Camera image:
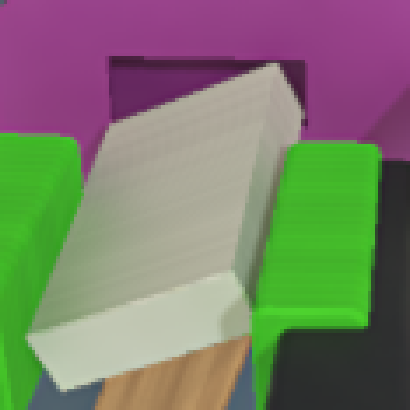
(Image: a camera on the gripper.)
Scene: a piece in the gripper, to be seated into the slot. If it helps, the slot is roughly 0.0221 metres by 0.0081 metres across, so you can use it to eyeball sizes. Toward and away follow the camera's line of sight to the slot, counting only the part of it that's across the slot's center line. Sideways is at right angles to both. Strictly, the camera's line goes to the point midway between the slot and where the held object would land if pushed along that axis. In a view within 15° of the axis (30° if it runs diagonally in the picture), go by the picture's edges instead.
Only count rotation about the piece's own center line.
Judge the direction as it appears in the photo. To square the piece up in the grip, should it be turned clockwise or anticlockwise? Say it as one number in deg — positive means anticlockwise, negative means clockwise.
-23
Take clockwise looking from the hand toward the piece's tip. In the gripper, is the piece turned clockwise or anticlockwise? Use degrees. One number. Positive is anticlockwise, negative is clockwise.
23
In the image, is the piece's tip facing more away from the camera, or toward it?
away
